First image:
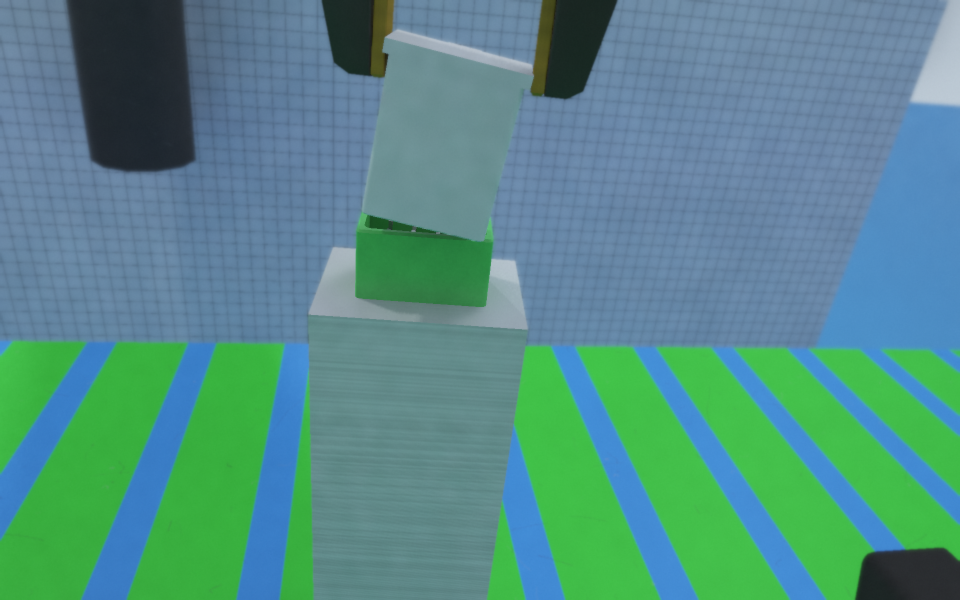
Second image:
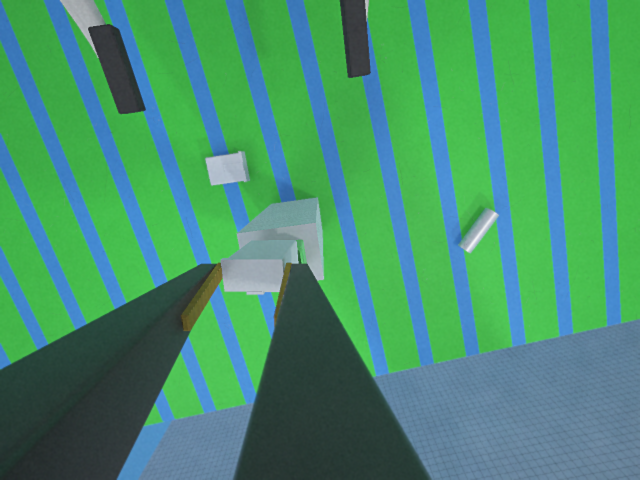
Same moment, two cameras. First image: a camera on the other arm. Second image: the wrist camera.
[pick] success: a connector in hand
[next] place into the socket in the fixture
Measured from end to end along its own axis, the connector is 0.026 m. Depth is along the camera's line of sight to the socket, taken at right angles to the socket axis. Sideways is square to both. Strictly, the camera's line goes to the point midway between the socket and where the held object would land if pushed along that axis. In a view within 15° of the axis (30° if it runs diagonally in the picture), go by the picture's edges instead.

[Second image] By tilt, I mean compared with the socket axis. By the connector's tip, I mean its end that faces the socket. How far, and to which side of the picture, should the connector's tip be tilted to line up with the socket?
7° to the left

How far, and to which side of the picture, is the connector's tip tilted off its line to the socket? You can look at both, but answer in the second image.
7° to the right

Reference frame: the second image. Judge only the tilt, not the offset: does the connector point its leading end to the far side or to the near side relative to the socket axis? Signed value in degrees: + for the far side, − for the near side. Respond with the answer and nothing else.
-5

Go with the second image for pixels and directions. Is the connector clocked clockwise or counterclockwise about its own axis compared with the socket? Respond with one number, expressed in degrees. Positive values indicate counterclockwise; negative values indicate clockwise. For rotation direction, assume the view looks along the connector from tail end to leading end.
-5

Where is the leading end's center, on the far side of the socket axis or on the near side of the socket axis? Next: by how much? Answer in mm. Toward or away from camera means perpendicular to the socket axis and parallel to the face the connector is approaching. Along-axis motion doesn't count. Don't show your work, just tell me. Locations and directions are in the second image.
5.4 mm to the near side

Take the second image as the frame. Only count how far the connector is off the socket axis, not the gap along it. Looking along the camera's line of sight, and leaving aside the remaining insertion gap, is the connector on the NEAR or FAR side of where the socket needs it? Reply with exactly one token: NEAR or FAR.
NEAR

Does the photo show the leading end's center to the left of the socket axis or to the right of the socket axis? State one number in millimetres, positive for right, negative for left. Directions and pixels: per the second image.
-3.4

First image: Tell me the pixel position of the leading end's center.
(425, 217)

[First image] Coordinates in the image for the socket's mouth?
(426, 219)

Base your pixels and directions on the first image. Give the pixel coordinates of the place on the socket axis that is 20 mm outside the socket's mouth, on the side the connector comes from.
(434, 102)

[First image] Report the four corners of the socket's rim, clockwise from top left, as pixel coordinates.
(370, 203), (484, 212), (486, 237), (363, 227)

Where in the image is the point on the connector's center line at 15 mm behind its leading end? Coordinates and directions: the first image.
(445, 127)

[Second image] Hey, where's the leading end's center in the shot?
(274, 252)

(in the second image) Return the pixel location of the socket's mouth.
(277, 265)

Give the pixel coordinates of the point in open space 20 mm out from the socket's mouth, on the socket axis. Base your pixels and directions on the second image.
(270, 282)

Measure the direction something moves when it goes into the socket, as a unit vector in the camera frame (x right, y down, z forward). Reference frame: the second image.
[0.00, -0.23, 0.97]

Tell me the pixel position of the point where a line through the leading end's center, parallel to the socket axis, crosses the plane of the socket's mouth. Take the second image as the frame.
(275, 250)

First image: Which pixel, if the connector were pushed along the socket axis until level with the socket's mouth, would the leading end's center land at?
(424, 233)

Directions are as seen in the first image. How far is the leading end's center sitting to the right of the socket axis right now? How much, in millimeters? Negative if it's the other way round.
-0.2
